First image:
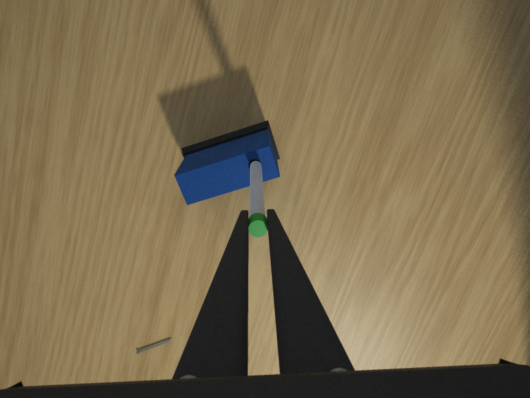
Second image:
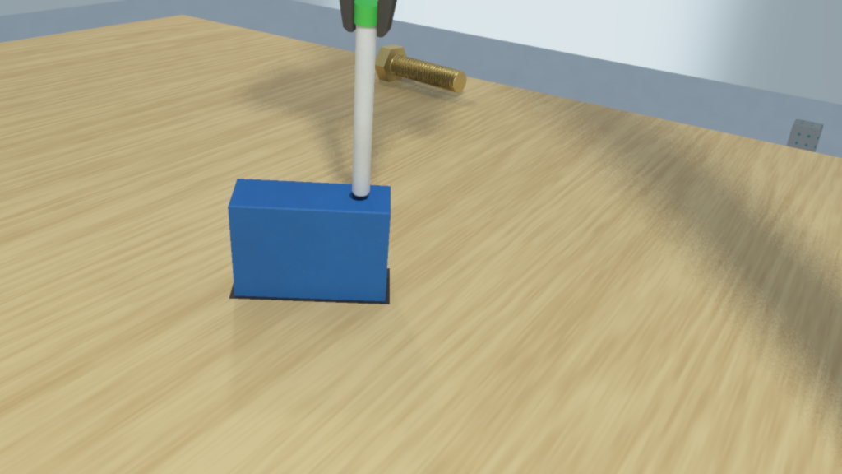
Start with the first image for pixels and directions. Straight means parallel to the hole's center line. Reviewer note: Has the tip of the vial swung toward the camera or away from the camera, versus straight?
The tip has swung 3° toward the camera.
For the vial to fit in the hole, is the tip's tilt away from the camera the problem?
No
